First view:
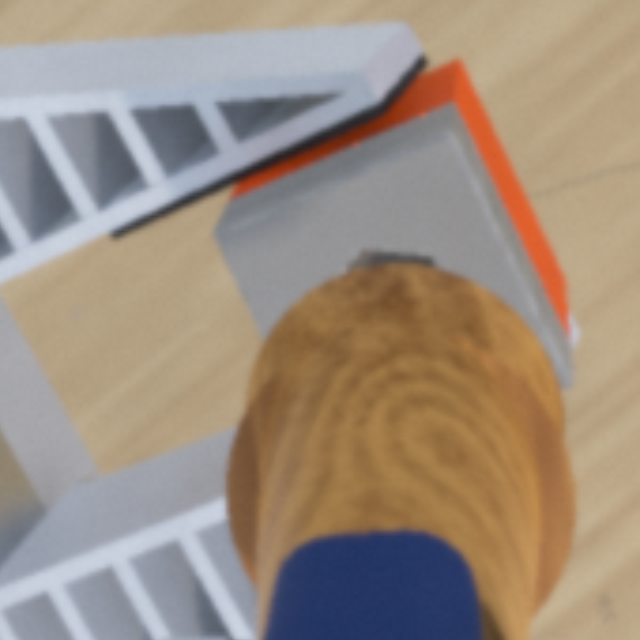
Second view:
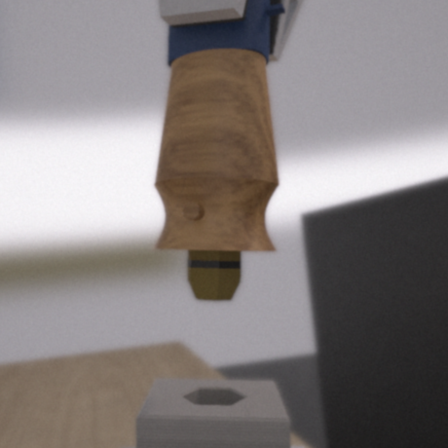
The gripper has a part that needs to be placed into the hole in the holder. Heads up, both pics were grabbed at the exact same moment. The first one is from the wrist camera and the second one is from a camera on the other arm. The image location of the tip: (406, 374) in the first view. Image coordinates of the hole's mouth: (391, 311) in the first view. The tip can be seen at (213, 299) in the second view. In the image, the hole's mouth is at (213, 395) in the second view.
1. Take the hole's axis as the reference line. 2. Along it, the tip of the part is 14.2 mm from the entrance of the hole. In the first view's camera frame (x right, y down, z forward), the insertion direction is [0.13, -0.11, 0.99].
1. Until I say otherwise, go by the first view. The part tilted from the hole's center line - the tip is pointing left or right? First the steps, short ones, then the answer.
Tip at (406, 374)
30 mm back along its center line: (392, 613)
If it were straight, that would be at (374, 606)
The difference has a component of 18.7 px right
At about 20.78 px/mm, that's 18.7 / 20.78 = 0.9 mm
Its back end leans asin(0.9 / 30) = 2° that way, so its tip points left
So: Left

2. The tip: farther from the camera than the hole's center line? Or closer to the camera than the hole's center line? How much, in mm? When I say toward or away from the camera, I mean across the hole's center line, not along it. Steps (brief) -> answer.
The first view: tip at (406, 374), hole at (391, 311)
The second view: tip at (213, 299), hole at (213, 395)
Let g be the gap along the axis, d the offset away from the first view's camera, and s the offset to the right in the first view
s ≈ 1.7 mm
In the first view it looks 3.7 mm out along the axis: 0.34 g + 0.94 d - 0.02 s = 3.7
In the second view it looks 14.2 mm out along the axis: 0.96 g - 0.16 d + 0.23 s = 14.2
Solving: g = 14.2 mm, d = -1.2 mm
So: Closer, 1.2 mm

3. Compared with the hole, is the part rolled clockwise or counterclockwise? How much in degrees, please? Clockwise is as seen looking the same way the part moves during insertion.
Clockwise, 19 degrees

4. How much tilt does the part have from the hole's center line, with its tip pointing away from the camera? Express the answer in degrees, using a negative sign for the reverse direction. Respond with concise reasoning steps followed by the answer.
If it were straight, the part would be seen about 22° from end-on
It's seen about 22° from end-on
Its back end leans 22 - 22 = 0°
So: 0
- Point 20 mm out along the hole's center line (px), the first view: (371, 423)
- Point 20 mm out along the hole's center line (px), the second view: (213, 263)
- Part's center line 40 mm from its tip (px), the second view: (217, 50)
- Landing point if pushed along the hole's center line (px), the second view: (213, 391)
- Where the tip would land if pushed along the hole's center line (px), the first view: (417, 299)
